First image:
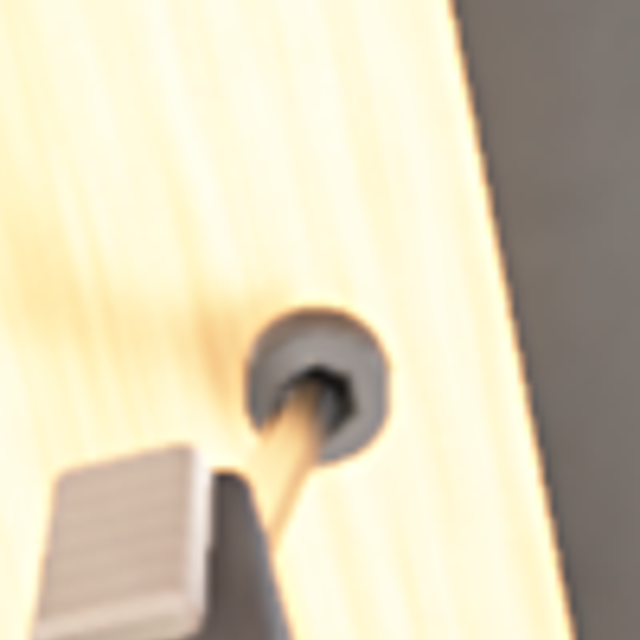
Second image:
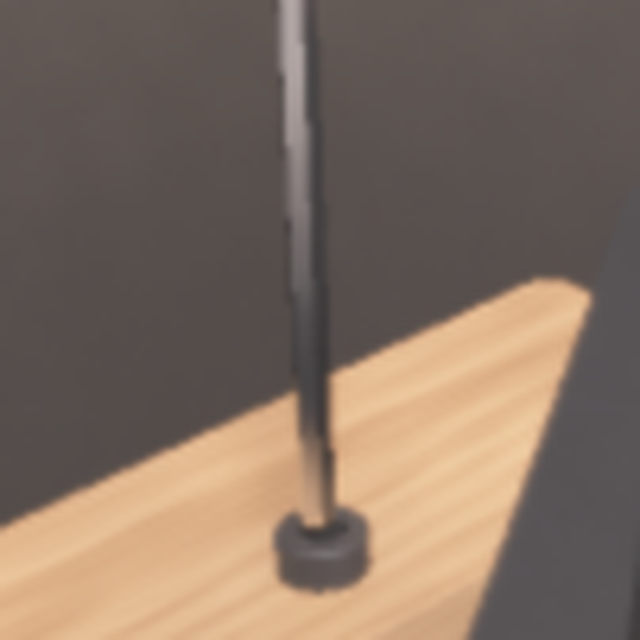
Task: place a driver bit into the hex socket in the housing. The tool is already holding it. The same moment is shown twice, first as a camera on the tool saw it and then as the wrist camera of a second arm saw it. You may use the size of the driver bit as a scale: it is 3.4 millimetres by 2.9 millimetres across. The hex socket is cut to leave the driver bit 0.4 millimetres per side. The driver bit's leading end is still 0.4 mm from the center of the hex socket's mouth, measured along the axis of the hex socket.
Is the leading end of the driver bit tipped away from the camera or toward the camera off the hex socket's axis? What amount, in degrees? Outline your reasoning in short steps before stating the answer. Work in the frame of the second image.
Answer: If it were straight, the driver bit would be seen about 56° from end-on
It's seen about 65° from end-on
Its back end leans 65 - 56 = 9° away from the camera, so its leading end points toward the camera
So: 9° toward
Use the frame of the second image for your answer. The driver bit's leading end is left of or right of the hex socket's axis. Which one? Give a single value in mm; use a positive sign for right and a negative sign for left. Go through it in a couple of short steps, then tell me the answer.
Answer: Leading end at (318, 520), hex socket at (321, 527)
Gap along the axis ≈ 0.4 mm
Pushed straight in, it lands at (318, 524)
Its miss has a component of 3.5 px left
Scale that way ≈ 11.88 px/mm
Offset = 3.5 / 11.88 = 0.3 mm
So: -0.3
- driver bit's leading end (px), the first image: (308, 404)
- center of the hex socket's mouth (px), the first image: (318, 401)
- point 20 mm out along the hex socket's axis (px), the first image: (323, 548)
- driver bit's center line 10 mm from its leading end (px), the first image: (282, 460)
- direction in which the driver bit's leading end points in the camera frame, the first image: [0.13, -0.33, 0.93]
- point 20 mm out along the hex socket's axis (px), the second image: (312, 325)
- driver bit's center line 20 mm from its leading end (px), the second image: (309, 302)
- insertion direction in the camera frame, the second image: [-0.06, 0.89, 0.45]
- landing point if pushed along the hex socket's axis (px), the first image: (308, 402)
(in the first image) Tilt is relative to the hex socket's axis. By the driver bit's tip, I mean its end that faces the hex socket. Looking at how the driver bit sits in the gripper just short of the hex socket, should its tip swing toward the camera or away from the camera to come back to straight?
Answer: Its tip should swing 5° toward the camera.
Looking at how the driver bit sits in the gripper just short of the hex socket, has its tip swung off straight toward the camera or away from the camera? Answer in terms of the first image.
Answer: Its tip has swung 5° away from the camera.
